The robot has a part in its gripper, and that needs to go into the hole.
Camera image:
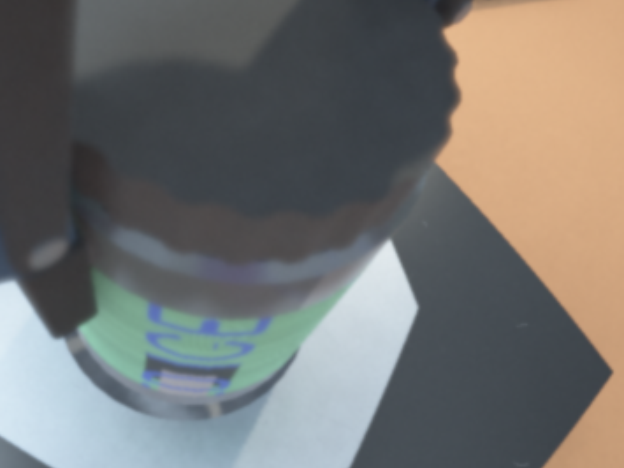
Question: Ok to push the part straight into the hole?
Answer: Yes. It's lined up and straight, so slide it straight in.
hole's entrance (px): (184, 292)
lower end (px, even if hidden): (189, 287)
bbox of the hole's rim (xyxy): [56, 180, 308, 420]
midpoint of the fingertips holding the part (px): (214, 184)
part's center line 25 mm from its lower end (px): (200, 243)
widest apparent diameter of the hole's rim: 253 px
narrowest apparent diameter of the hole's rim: 238 px
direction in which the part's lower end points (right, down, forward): [-0.04, 0.38, 0.93]
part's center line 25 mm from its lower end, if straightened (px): (199, 246)
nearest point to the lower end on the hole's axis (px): (184, 290)
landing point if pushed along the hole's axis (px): (189, 290)
